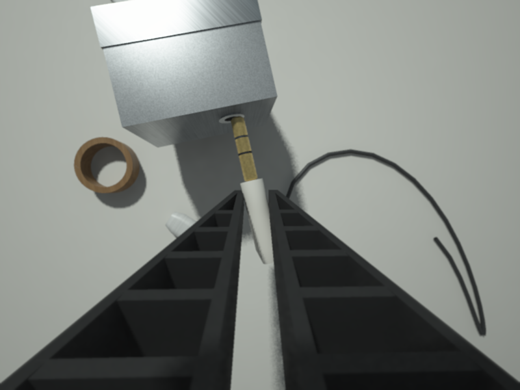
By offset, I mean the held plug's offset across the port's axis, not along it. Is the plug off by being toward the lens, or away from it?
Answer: Toward the lens, 5.7 mm.

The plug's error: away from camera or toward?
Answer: Toward the camera.

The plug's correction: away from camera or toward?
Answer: Away from the camera.

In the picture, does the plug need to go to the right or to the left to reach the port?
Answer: It needs to go to the left.

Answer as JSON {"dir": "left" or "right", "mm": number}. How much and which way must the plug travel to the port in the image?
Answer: {"dir": "left", "mm": 2.5}
